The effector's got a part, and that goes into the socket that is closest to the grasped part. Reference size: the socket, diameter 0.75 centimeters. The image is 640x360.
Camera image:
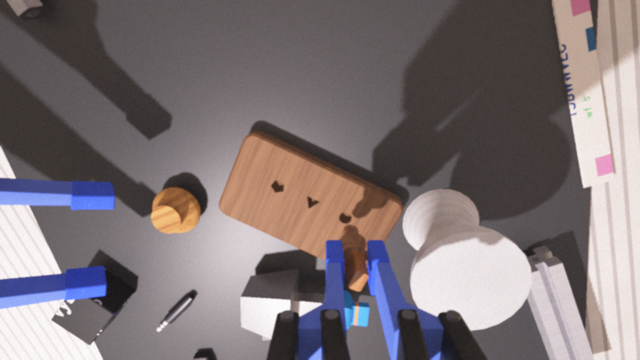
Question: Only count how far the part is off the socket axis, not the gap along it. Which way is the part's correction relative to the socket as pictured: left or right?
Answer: Left
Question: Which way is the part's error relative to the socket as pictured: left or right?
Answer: Right
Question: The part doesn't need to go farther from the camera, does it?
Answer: No, it doesn't.
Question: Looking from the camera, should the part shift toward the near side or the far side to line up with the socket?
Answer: Near side
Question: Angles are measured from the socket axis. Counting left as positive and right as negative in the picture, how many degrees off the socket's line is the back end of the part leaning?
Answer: -6°
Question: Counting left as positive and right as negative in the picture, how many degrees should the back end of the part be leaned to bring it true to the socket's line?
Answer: 6°
